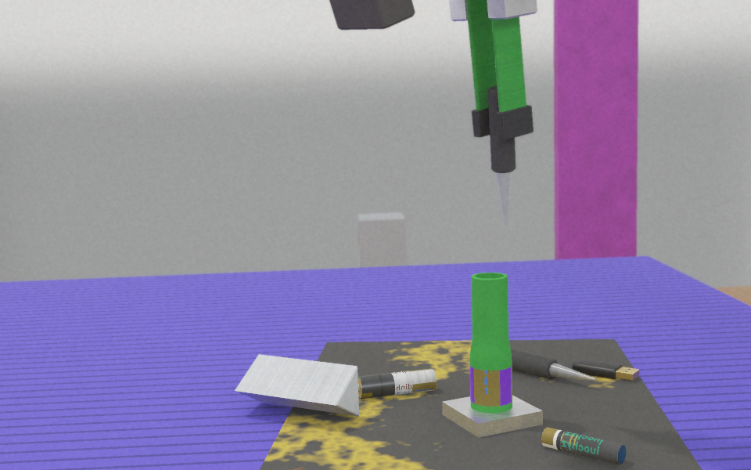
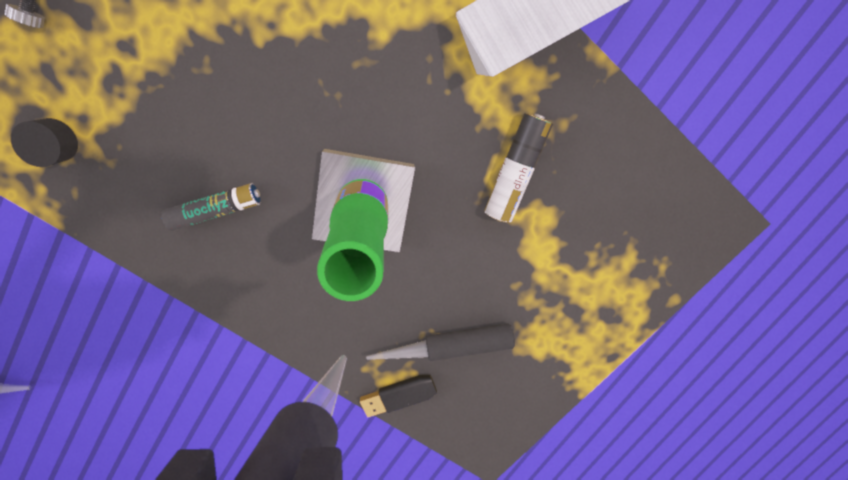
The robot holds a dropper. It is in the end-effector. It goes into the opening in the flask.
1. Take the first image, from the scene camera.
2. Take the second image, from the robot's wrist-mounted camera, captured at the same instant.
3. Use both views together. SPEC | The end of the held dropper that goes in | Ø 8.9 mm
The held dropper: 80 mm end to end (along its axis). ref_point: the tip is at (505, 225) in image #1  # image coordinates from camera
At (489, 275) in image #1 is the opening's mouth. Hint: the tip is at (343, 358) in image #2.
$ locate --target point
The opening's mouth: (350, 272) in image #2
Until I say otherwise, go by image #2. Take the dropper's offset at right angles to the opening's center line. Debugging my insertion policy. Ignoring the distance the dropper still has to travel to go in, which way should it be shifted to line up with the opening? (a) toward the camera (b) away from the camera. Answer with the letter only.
a
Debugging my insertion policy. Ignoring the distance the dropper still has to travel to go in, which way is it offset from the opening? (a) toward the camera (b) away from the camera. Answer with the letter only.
b
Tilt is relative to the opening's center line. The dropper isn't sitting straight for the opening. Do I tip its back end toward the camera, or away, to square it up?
Away
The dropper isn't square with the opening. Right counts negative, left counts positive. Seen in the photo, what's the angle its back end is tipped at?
9.3°
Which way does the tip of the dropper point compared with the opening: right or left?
Right
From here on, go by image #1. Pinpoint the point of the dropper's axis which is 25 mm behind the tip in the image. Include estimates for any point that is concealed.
(504, 183)
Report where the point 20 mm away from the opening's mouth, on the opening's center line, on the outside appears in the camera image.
(488, 241)
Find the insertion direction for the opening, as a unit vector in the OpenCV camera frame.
[0.03, 0.99, 0.14]
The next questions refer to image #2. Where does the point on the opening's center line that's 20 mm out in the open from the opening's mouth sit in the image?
(345, 302)
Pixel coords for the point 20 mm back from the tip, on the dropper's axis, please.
(323, 396)
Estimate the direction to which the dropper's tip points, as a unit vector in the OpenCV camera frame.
[0.06, -0.20, 0.98]
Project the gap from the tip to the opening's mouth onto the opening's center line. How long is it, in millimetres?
28 mm
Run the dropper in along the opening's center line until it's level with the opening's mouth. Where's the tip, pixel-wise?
(351, 308)
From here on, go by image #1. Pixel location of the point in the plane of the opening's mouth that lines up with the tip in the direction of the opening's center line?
(506, 272)
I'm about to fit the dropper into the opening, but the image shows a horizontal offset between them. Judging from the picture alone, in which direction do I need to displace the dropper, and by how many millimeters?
Left, 10 mm.
